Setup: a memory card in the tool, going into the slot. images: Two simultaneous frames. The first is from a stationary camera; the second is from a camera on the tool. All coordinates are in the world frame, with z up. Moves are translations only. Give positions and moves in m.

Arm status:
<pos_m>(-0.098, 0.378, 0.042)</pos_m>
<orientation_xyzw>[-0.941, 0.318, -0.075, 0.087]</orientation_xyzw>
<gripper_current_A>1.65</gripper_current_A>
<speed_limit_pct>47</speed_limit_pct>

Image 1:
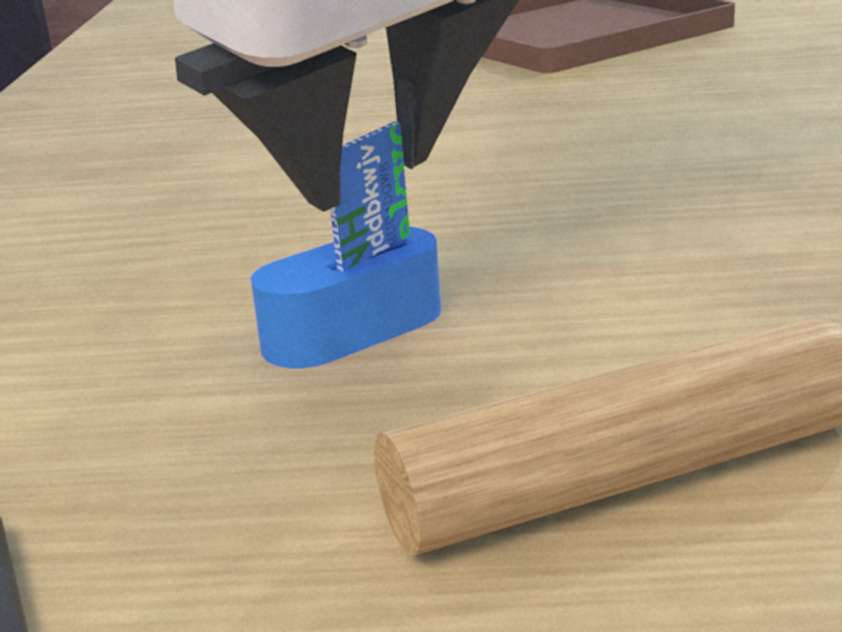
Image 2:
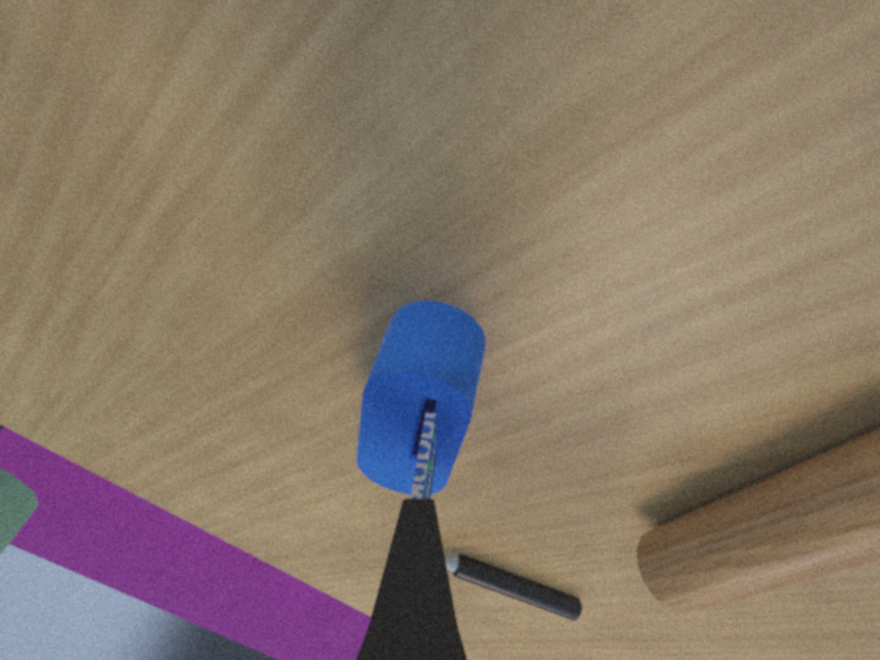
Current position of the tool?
(-0.098, 0.378, 0.042)
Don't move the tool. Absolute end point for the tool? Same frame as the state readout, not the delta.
(-0.098, 0.378, 0.042)
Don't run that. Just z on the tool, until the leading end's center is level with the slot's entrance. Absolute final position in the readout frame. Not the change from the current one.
(-0.098, 0.378, 0.041)
